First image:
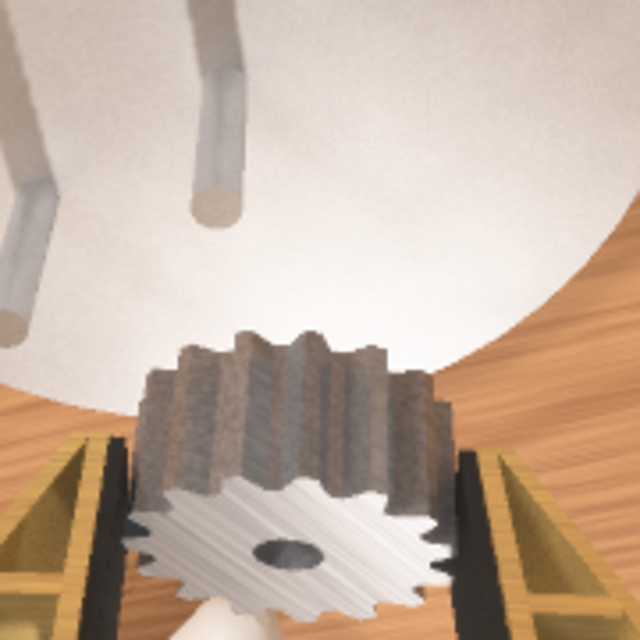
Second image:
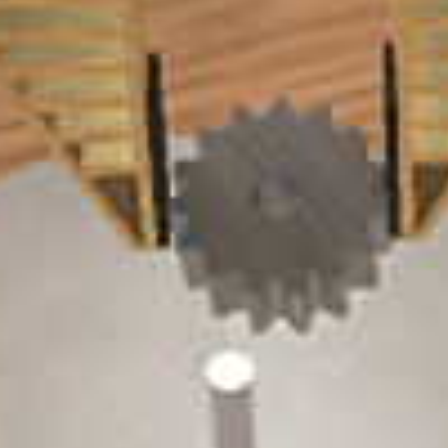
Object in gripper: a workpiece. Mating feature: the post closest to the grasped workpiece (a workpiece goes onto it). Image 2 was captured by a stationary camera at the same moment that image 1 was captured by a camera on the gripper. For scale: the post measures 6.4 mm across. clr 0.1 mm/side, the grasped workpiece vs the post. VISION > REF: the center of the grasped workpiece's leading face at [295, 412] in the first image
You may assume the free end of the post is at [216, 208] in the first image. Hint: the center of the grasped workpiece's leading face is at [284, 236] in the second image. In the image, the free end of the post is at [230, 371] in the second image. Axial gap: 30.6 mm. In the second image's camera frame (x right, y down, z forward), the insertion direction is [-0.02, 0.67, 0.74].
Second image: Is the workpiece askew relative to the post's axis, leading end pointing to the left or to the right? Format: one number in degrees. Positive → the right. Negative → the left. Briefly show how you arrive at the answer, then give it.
Leading end at [284, 236]
10 mm back along its center line: [279, 206]
If it were straight, that would be at [281, 189]
The difference has a component of 3.8 px to the left
At about 7.02 px/mm, that's 3.8 / 7.02 = 0.5 mm
Its back end leans asin(0.5 / 10) = 3° that way, so its leading end points to the right
So: +3
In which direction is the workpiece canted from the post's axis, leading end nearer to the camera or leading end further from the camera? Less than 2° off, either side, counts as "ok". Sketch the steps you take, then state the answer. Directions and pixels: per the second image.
If it were straight, the workpiece would be seen about 42° from end-on
It's seen about 26° from end-on
Its back end leans 42 - 26 = 16° nearer to the camera, so its leading end points further from the camera
So: Further
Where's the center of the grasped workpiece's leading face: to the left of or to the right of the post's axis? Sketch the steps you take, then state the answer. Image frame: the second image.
Leading end at [284, 236], post at [230, 371]
Gap along the axis ≈ 30.6 mm
Pushed straight on, it lands at [291, 371]
Its miss has a component of 61.2 px to the right
Scale that way ≈ 6.65 px/mm
Offset = 61.2 / 6.65 = 9.2 mm
So: Right
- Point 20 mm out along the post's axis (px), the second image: [223, 284]
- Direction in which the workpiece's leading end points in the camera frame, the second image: [0.00, 0.43, 0.90]
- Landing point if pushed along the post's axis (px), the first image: [292, 214]
